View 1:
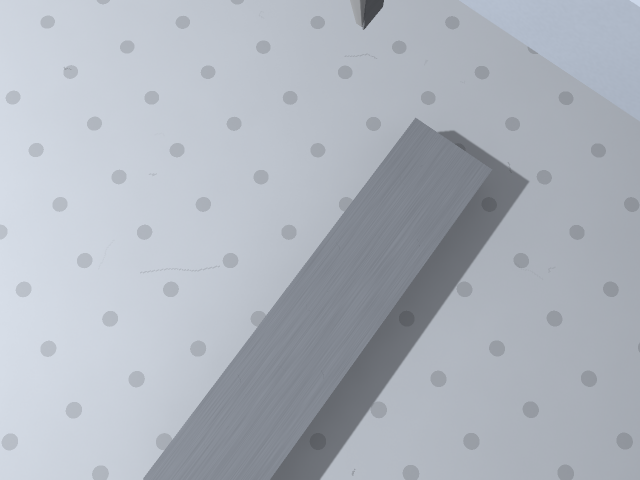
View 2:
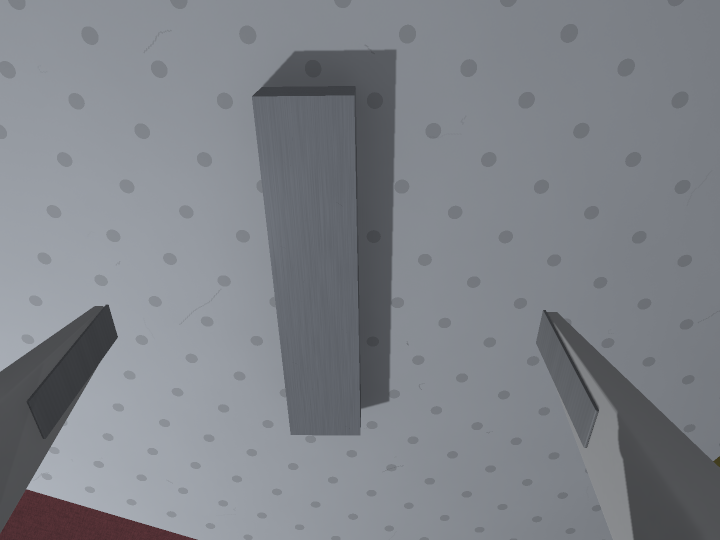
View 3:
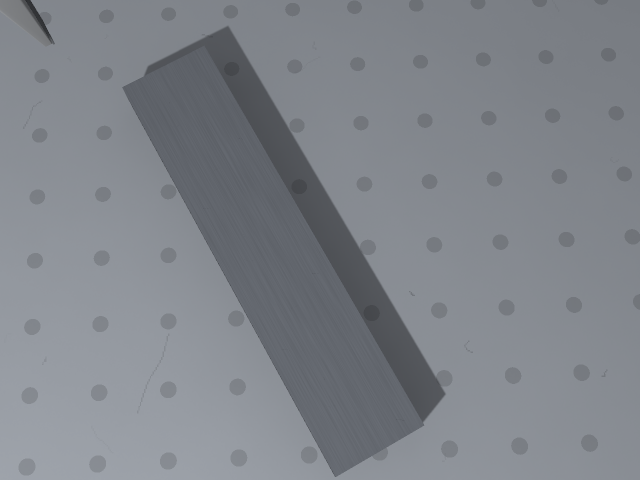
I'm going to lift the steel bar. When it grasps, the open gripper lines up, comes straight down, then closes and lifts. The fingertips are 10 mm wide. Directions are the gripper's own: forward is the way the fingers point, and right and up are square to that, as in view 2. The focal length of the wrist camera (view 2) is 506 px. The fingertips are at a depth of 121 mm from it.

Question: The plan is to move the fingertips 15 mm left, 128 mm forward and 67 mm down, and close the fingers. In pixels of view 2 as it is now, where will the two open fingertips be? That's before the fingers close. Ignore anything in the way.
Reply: (222, 283) and (416, 285)

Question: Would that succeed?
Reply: Yes.

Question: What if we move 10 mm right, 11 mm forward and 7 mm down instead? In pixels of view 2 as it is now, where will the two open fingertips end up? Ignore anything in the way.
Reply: (177, 318) and (561, 323)

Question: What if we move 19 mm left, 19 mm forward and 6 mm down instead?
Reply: (80, 299) and (445, 304)
